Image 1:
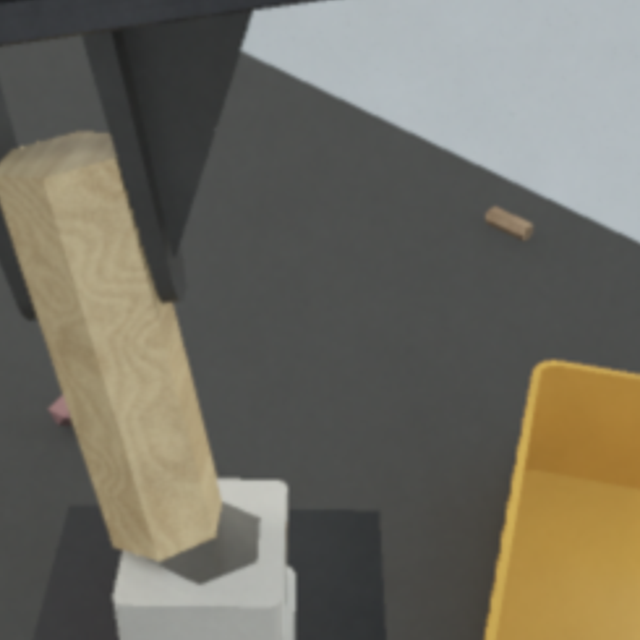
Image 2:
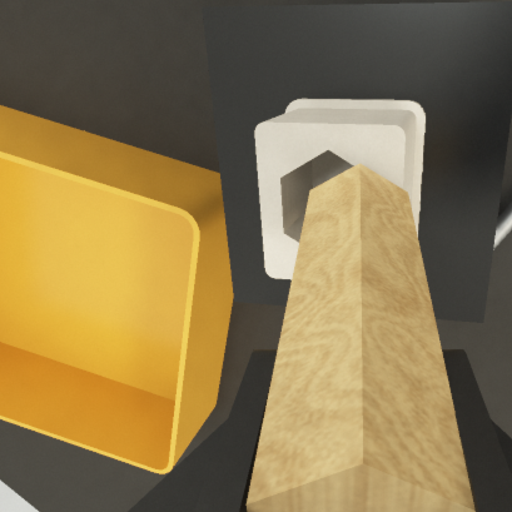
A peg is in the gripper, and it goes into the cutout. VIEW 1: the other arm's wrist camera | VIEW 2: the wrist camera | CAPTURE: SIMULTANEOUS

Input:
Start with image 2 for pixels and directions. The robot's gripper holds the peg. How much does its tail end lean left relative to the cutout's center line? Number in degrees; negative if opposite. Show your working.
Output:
Leading end at (358, 217)
50 mm back along its center line: (358, 377)
If it were straight, that would be at (287, 333)
The difference has a component of 68.4 px right
At about 7.84 px/mm, that's 68.4 / 7.84 = 8.7 mm
Its tail end leans asin(8.7 / 50) = 10° that way, so its leading end points left
Answer: -10
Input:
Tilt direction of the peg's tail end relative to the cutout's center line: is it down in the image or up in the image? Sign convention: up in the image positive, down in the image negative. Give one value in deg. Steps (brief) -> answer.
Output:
Leading end at (358, 217)
50 mm back along its center line: (358, 377)
If it were straight, that would be at (287, 333)
The difference has a component of 42.0 px down in the image
At about 6.87 px/mm, that's 42.0 / 6.87 = 6.1 mm
Its tail end leans asin(6.1 / 50) = 7° that way, so its leading end points up in the image
Answer: -7
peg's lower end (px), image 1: (169, 523)
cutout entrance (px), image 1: (205, 538)
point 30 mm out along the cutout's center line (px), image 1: (197, 420)
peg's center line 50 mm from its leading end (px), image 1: (101, 289)
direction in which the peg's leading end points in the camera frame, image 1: [0.13, 0.84, 0.53]
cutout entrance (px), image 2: (329, 208)
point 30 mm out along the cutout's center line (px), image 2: (288, 258)
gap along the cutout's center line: 3.5 mm
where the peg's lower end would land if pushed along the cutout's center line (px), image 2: (361, 213)
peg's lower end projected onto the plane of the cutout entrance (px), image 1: (170, 536)
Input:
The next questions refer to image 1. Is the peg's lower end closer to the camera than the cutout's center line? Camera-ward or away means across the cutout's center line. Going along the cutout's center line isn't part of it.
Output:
no
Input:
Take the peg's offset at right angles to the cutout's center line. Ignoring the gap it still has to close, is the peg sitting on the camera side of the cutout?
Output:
No
